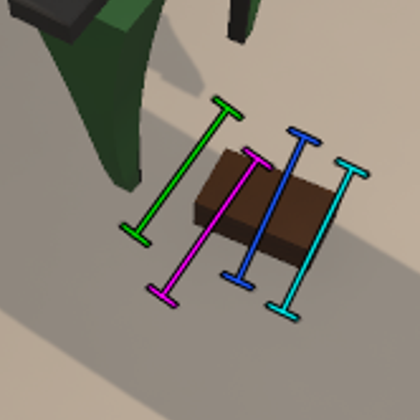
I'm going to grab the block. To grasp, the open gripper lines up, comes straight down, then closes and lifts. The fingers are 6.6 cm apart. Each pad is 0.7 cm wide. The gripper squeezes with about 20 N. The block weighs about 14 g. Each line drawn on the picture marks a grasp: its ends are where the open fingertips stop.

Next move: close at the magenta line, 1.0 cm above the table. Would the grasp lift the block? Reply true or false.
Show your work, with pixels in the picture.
Open fingertips: (162, 296) and (257, 158)
Way in: clear.
The fingers overlap it by 0.3 cm from their tips.
Width at the pads: 2.8 cm
Once gripped, the pads press on it about 10° from head-on.
Weight: about 14 g
Center of mass: (266, 209), 1.3 cm horizontally from the middle of where it's gripped
The pads can hold that.
Answer: true
